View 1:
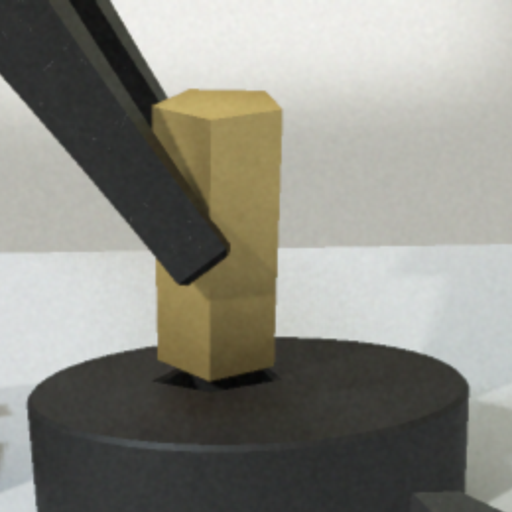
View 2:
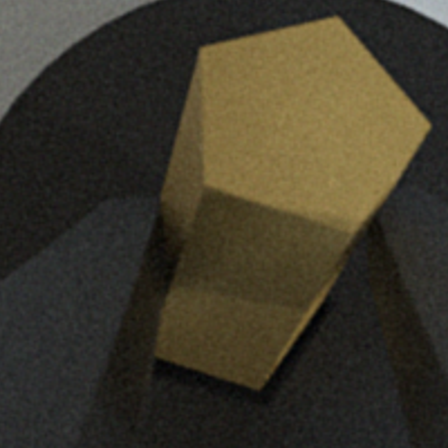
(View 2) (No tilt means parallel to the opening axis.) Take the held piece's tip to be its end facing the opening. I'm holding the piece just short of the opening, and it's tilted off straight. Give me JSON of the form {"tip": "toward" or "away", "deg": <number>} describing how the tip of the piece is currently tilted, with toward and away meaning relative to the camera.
{"tip": "toward", "deg": 3}
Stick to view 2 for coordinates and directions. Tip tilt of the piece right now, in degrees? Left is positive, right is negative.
+12°
